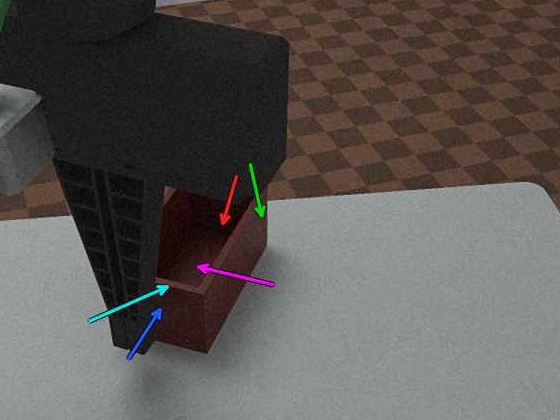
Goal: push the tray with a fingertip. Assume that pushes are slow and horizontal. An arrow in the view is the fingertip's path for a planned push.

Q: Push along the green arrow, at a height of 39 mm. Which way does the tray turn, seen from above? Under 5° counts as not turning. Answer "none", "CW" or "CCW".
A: CW
